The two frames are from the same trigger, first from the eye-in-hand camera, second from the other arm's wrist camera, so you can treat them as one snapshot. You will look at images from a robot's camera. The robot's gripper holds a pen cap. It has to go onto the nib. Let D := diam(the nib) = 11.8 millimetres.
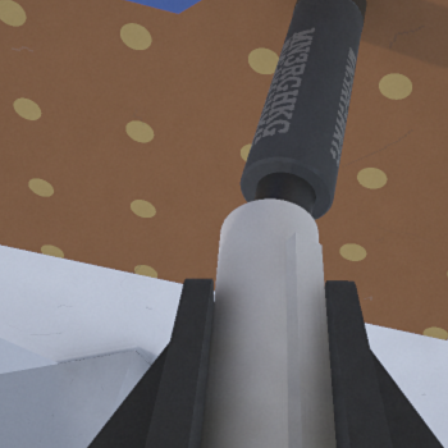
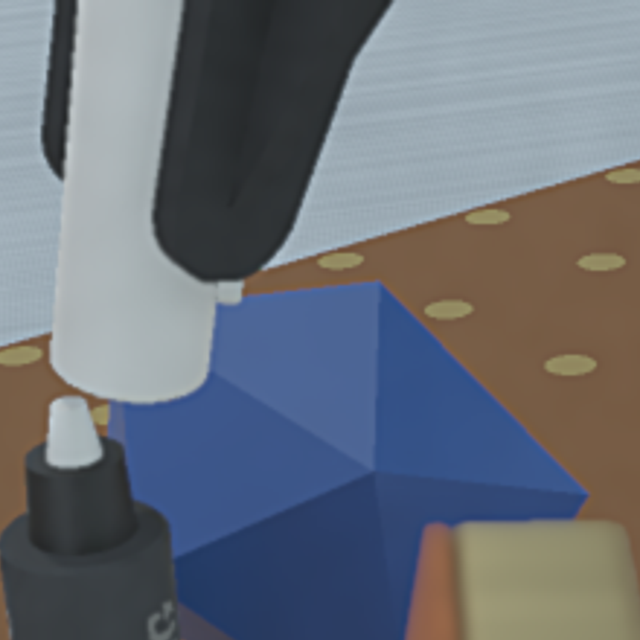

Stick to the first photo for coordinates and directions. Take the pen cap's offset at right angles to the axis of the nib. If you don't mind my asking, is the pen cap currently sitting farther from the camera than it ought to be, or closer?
closer
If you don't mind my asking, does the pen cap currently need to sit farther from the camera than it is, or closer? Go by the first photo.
farther
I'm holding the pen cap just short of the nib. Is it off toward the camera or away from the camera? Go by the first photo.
It's off toward the camera.
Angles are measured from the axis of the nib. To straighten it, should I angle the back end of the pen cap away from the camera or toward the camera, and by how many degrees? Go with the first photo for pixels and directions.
Away from the camera, 7 degrees
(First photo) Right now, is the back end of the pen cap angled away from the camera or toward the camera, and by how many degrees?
Toward the camera, 7 degrees
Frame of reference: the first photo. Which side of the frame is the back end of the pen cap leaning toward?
Right
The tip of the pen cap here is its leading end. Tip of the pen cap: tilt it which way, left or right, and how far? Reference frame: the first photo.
10° to the right
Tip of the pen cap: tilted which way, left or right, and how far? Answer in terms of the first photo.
10° to the left
